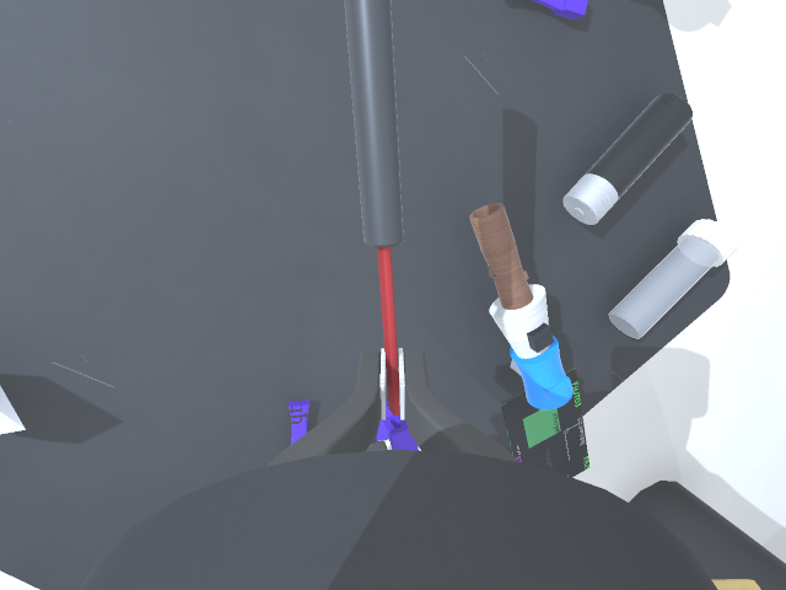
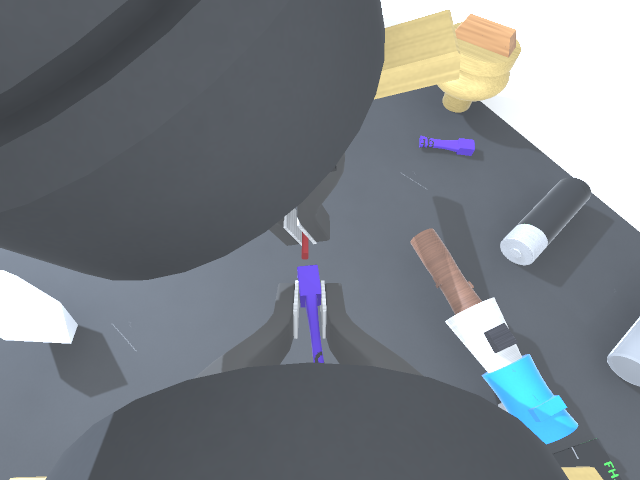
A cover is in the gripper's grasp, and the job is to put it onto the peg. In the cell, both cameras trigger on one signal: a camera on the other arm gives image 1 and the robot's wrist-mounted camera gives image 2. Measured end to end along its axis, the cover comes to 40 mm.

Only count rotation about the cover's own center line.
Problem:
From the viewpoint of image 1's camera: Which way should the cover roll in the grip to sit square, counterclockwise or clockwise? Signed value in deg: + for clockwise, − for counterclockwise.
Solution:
0

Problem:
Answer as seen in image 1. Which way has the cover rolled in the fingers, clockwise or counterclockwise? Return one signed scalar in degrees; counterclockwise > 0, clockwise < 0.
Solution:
0

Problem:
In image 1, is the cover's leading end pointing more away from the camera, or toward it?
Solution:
Toward
